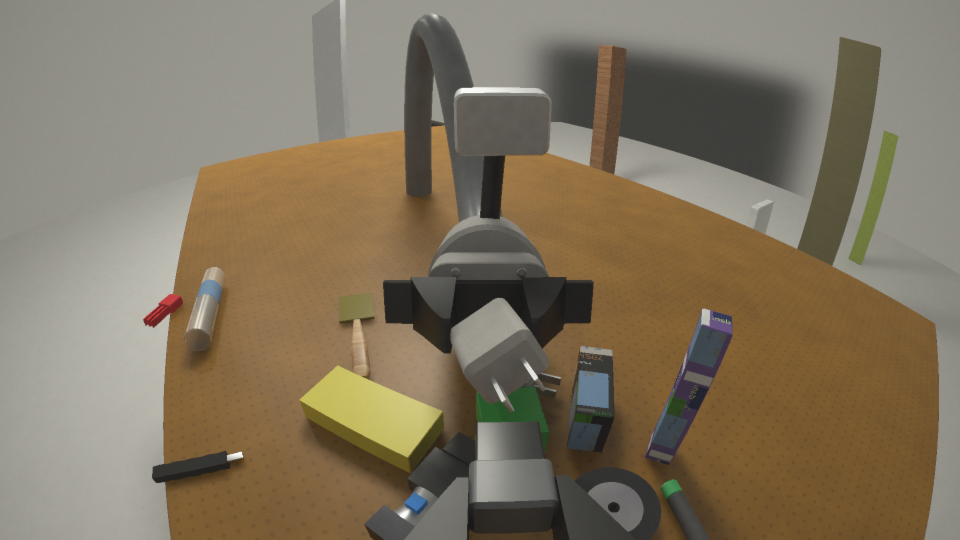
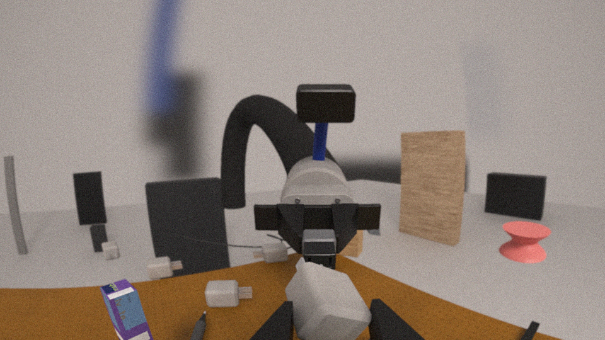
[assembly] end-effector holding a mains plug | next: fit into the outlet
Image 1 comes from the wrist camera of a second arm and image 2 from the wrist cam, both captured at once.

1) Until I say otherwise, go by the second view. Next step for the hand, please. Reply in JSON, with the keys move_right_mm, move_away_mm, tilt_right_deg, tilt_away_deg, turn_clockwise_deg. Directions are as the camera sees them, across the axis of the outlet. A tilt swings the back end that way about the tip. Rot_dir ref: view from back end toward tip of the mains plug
{"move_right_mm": 6.2, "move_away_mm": 6.3, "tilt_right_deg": -14, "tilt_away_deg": -2, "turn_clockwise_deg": -31}

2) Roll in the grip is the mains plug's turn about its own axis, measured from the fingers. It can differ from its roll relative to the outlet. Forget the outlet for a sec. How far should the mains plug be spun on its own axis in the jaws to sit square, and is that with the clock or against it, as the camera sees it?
32 degrees against the clock

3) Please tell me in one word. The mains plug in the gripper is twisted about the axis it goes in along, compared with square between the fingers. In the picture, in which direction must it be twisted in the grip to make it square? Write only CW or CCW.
CCW
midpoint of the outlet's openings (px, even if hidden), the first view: (506, 434)
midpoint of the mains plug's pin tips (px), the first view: (524, 396)
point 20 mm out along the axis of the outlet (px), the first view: (503, 395)
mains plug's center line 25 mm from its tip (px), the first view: (502, 358)
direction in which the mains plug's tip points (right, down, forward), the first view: [0.25, 0.32, -0.92]
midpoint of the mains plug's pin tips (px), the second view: (309, 264)
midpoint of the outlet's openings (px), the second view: (319, 262)
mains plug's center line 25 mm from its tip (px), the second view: (321, 293)
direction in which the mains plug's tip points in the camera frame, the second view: [-0.21, -0.25, 0.95]
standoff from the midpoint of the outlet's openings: 11.7 mm
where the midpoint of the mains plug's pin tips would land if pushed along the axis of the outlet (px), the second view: (309, 254)
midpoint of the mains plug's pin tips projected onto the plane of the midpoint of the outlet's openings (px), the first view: (528, 419)

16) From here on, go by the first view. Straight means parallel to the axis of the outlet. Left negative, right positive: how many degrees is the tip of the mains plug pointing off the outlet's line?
14°

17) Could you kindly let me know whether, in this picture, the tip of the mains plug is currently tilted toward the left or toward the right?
The tip is tilted toward the right.
